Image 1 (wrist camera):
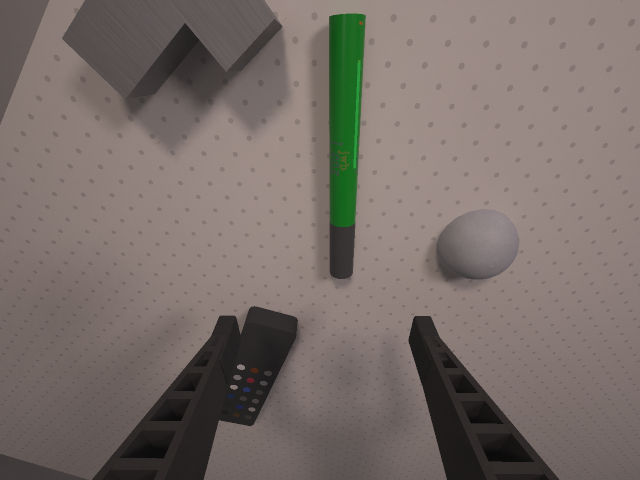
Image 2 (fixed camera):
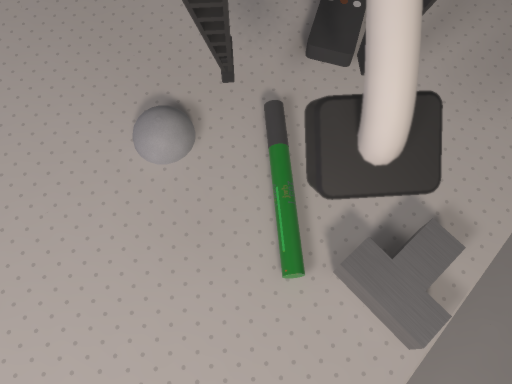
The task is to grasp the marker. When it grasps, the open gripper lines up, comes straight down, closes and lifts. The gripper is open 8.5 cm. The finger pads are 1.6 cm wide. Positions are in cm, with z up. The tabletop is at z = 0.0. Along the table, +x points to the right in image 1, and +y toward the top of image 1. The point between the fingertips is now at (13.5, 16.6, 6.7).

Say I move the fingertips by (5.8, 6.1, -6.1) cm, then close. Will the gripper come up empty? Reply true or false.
true

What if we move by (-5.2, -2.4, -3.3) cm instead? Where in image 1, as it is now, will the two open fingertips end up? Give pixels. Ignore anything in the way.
(178, 311) and (310, 312)

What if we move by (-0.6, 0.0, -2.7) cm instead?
(240, 291) and (387, 291)

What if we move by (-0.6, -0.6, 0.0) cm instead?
(228, 336) and (395, 336)

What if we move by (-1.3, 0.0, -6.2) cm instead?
(244, 255) and (367, 255)

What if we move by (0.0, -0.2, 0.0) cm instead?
(239, 330) and (409, 331)

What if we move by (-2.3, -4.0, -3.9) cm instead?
(229, 322) and (352, 322)
